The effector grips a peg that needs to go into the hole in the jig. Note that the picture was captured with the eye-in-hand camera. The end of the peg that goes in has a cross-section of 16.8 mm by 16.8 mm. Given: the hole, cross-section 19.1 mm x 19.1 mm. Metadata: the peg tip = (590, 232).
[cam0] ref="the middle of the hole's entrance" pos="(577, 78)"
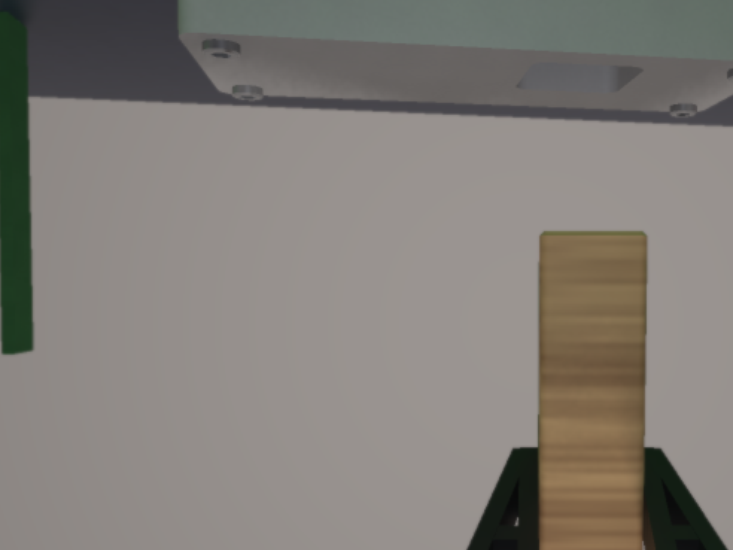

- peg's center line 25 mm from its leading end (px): (589, 383)
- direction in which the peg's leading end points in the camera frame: [0.00, -1.00, -0.08]
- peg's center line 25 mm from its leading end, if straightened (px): (590, 384)
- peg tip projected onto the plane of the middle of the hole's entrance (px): (591, 63)
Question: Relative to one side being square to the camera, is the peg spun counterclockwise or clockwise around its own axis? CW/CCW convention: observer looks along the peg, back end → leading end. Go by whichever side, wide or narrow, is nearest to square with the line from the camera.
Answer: clockwise
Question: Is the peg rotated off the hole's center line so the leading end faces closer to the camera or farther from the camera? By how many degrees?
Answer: 2 degrees closer
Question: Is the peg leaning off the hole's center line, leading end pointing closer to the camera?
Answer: yes
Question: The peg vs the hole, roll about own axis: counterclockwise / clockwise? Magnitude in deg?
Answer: 11 degrees counterclockwise
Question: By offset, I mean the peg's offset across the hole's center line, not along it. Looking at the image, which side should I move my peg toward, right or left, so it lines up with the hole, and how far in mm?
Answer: Left, 2.3 mm
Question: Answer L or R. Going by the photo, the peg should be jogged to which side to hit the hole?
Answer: L
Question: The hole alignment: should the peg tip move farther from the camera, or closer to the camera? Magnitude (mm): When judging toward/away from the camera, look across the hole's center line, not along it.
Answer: 10.0 mm farther
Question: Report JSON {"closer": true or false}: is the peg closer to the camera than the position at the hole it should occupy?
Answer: {"closer": true}
